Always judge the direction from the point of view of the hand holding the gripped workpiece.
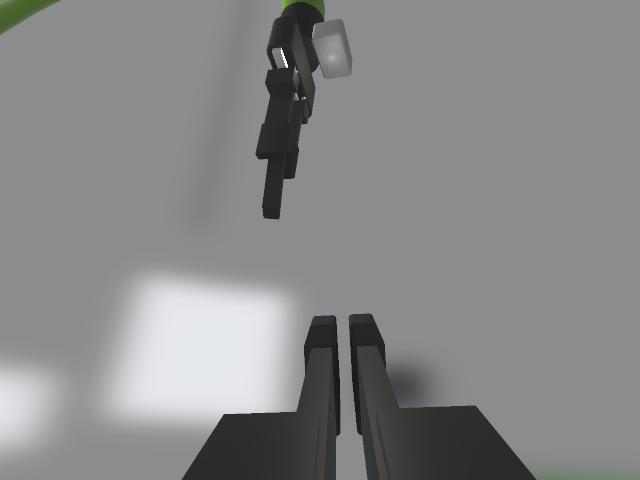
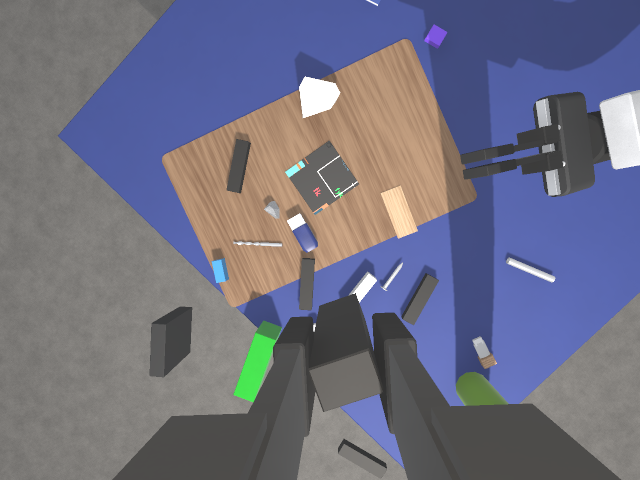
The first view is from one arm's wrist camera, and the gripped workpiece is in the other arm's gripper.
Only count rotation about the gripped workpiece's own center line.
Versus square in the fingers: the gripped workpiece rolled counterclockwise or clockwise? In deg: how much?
16° counterclockwise
